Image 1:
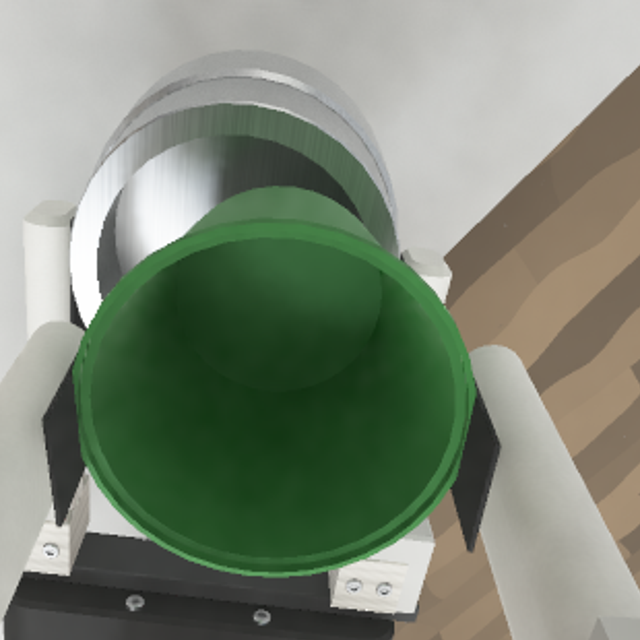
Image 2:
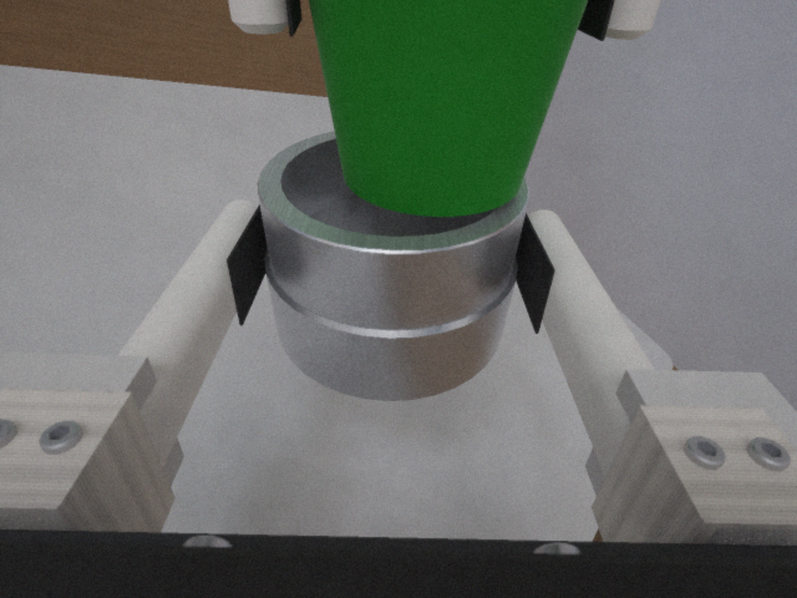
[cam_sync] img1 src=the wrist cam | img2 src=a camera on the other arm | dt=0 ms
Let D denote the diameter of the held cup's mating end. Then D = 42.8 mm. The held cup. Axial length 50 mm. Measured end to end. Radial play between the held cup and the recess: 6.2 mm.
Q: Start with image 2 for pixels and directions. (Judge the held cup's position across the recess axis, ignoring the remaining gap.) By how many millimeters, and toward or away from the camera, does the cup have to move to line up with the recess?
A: 1 mm away from the camera.
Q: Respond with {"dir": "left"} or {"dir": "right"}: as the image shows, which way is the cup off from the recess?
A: {"dir": "right"}
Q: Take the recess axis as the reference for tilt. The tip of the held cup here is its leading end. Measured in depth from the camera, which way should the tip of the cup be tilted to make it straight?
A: Away from the camera
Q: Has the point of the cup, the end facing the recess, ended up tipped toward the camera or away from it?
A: Toward the camera
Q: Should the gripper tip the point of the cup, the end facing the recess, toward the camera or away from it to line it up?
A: Away from it
